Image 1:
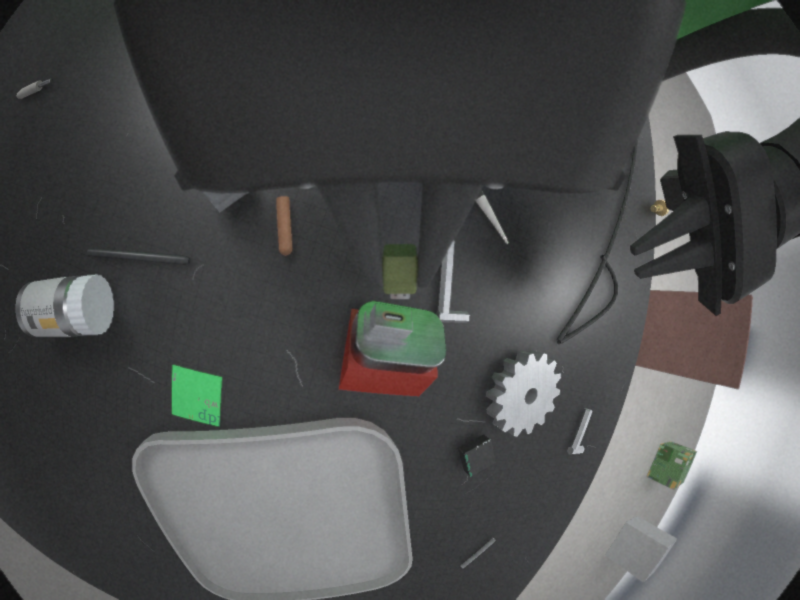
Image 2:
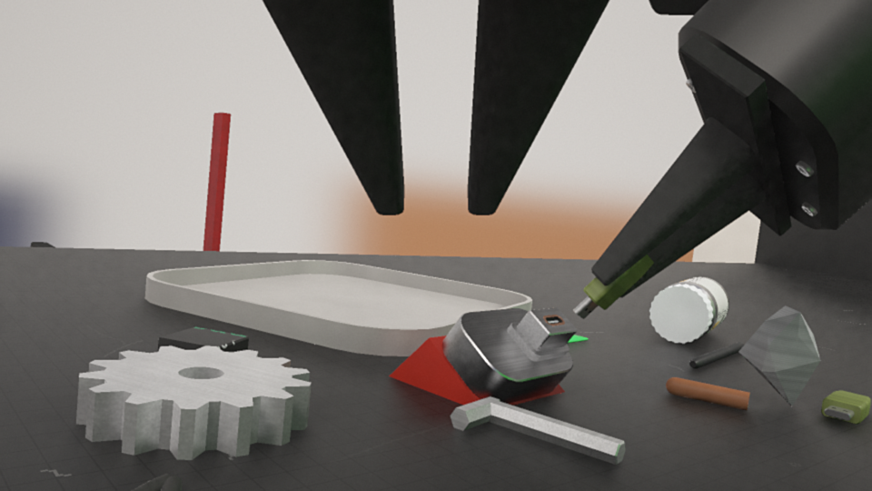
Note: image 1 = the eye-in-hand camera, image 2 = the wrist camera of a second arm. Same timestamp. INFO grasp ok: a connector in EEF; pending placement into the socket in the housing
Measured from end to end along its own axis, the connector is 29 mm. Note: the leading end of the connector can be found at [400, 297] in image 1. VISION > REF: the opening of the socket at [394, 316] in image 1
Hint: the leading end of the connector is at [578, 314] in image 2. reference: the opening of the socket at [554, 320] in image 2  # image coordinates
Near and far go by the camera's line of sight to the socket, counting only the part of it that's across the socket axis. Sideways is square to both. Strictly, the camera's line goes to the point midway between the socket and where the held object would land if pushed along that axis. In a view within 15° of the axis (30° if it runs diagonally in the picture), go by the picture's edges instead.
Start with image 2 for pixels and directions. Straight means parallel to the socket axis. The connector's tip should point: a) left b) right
b
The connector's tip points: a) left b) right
a
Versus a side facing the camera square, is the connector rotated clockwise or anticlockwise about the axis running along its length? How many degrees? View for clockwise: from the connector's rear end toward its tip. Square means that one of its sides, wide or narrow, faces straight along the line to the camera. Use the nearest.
21° clockwise
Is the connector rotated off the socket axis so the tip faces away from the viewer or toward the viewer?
toward
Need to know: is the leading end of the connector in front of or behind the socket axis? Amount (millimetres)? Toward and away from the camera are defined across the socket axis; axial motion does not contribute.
2 mm in front
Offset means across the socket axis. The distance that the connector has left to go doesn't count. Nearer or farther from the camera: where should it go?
farther
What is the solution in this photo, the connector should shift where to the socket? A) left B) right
A
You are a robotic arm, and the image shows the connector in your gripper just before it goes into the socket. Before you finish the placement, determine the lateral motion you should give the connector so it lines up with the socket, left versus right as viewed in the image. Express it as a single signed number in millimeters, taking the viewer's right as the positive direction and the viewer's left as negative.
-5 mm
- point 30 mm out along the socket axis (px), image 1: [422, 277]
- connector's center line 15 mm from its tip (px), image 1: [400, 275]
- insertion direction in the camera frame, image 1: [-0.35, 0.51, 0.79]
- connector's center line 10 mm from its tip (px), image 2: [600, 294]
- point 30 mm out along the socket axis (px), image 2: [607, 253]
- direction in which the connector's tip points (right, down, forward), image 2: [-0.70, 0.70, 0.16]
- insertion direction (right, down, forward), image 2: [-0.49, 0.75, 0.45]
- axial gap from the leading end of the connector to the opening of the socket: 8 mm
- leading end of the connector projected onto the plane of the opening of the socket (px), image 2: [564, 331]
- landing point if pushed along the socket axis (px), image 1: [393, 306]
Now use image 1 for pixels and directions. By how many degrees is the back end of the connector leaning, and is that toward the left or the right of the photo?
18°, toward the left.
